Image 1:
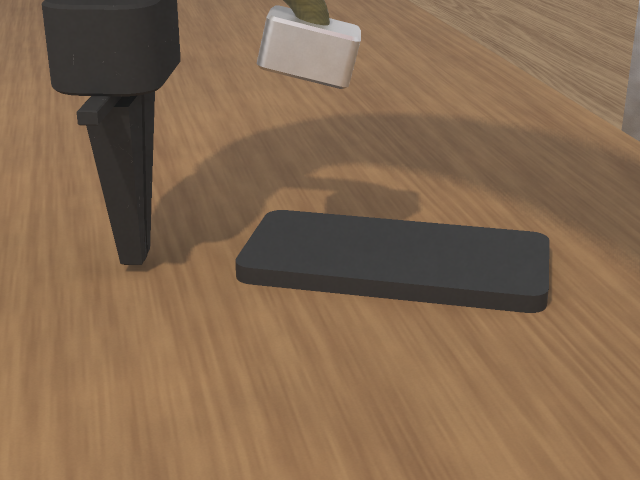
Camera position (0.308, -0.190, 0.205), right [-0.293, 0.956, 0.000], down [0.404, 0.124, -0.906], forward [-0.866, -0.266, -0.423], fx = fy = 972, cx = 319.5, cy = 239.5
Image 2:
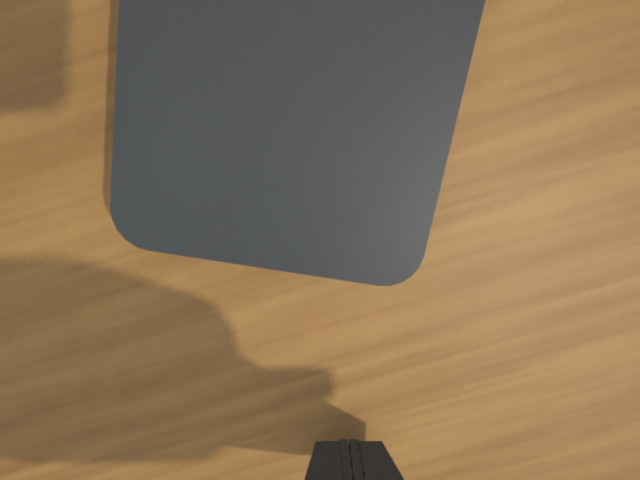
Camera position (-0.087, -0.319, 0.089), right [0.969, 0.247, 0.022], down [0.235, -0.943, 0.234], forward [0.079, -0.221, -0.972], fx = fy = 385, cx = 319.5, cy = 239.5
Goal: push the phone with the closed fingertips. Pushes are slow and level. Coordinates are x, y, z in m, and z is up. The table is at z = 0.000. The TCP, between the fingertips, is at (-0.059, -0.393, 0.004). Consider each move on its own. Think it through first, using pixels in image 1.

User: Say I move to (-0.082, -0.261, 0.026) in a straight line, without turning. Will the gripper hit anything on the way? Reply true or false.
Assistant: Path of the gripper's tip: (135, 258) to (423, 230)
Height above the table: 0.004 m to 0.026 m
Nothing is in the way.
Answer: false

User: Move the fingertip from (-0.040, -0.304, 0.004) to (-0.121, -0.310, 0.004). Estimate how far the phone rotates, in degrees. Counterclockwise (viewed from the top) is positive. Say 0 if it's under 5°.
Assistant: Center of mass: (395, 256)
Path: (303, 304) to (340, 227)
Looking along the push, its line passes 0.032 m left of the center of mass.
Pushing on the left turns it clockwise.
Answer: -44

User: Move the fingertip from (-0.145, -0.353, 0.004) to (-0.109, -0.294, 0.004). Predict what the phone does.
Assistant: Center of mass: (395, 256)
Path: (276, 200) to (365, 241)
Looking along the push, its line passes 0.001 m left of the center of mass.
The fingertip meets that side 54° from head-on, so it slides along it, and the force ends up right of the center of mass.
That turns it counterclockwise.
Answer: It slides, and turns counterclockwise by about 15° (seen from above).
